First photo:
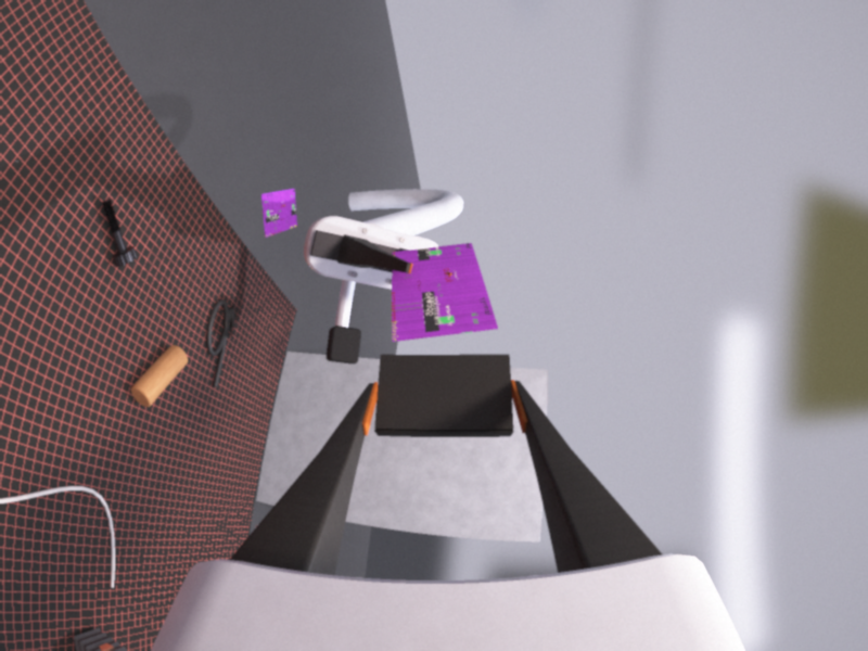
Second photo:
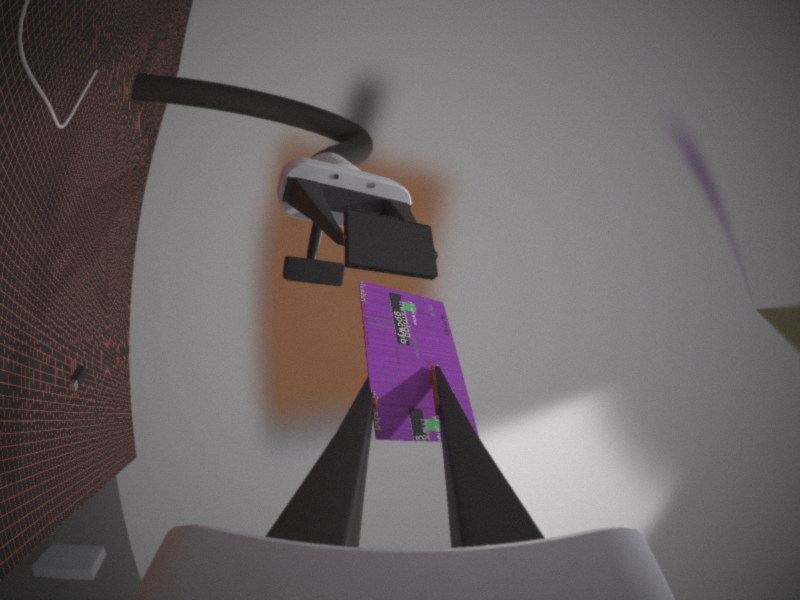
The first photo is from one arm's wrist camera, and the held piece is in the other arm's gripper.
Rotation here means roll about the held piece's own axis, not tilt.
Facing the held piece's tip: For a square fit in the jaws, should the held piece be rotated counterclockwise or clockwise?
clockwise
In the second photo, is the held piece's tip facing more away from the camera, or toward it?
away
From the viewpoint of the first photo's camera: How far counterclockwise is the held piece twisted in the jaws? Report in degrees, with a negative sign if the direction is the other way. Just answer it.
30
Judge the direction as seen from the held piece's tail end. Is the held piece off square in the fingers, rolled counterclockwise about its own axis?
no
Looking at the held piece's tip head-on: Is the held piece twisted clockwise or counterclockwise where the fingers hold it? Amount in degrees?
30 degrees counterclockwise
